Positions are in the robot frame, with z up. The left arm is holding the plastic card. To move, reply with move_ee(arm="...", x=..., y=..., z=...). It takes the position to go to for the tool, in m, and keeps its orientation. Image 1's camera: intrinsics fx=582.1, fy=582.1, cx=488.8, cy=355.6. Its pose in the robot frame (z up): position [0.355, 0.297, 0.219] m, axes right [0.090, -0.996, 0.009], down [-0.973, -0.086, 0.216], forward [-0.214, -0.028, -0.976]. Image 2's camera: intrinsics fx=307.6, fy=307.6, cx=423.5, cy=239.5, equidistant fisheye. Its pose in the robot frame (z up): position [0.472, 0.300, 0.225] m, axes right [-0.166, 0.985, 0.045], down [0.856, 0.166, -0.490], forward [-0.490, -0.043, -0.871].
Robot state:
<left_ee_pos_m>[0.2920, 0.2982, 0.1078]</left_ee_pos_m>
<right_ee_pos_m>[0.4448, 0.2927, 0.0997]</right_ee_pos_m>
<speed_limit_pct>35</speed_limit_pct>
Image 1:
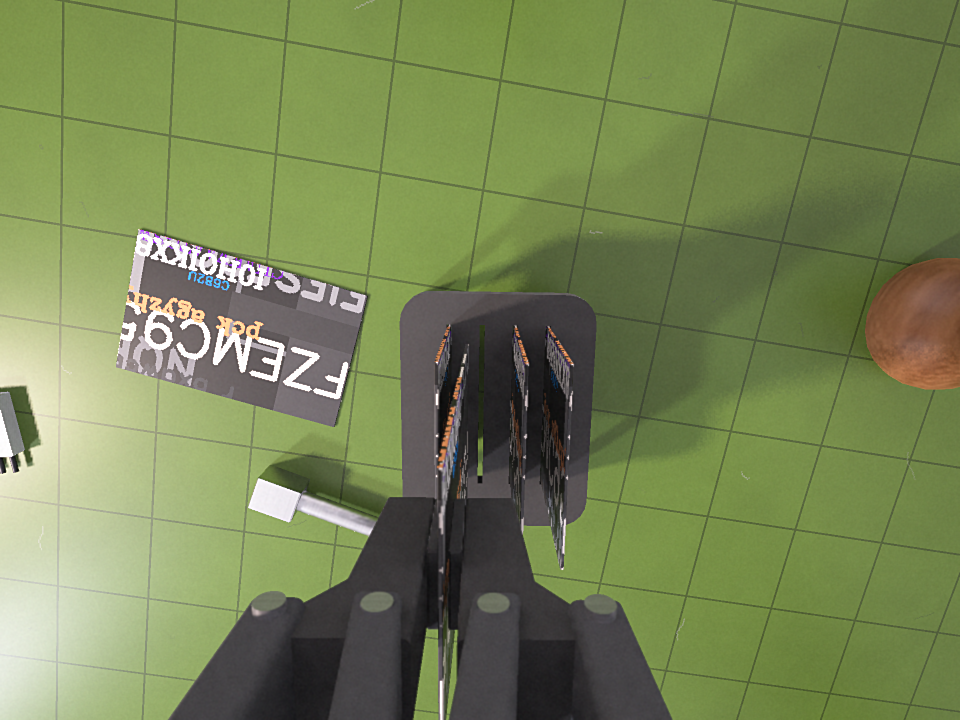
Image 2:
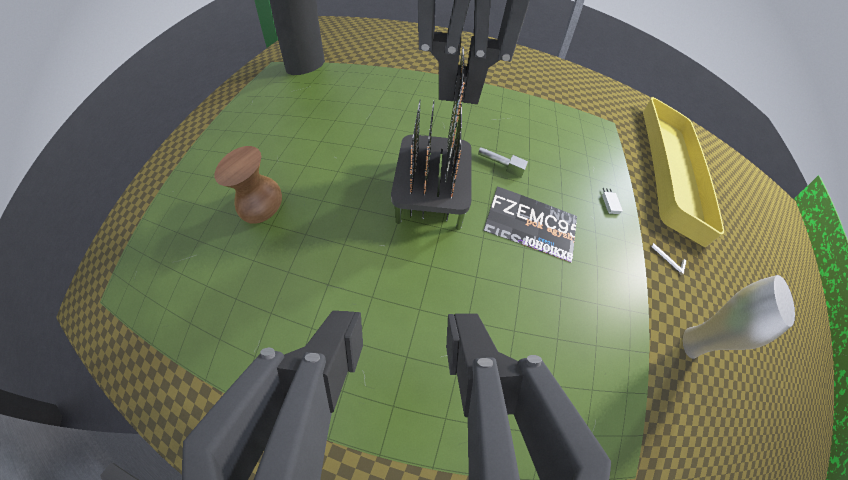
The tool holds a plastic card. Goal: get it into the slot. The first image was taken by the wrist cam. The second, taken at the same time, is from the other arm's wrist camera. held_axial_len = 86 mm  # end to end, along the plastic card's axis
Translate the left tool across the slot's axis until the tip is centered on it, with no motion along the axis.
move_ee(arm="left", x=0.2953, y=0.2940, z=0.1078)
